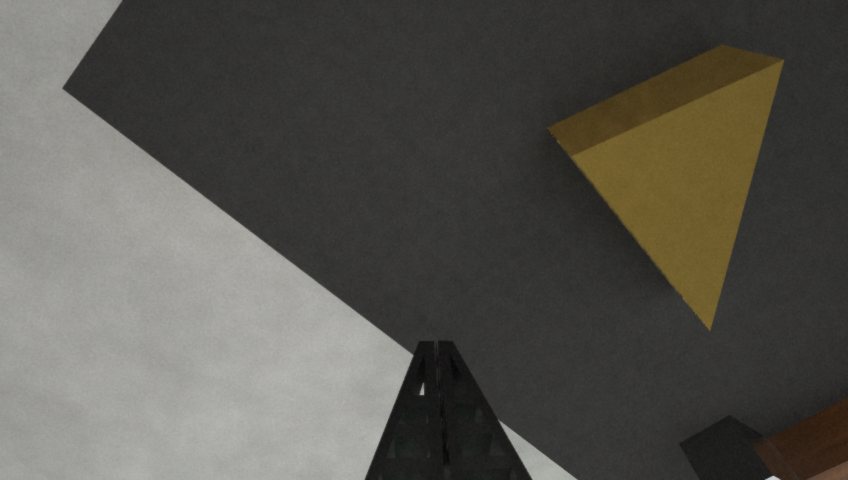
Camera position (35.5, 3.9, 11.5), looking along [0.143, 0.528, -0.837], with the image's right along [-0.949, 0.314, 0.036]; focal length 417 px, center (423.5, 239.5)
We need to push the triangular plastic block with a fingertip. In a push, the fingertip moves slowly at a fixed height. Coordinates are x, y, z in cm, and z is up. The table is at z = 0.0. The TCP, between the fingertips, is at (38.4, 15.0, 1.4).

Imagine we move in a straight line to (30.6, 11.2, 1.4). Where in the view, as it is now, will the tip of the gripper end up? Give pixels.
(661, 199)

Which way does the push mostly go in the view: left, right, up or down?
right

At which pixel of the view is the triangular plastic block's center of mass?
(666, 184)

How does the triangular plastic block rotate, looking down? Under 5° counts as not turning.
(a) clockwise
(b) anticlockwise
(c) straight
c

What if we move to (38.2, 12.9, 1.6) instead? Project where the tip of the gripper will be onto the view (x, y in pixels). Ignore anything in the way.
(421, 315)
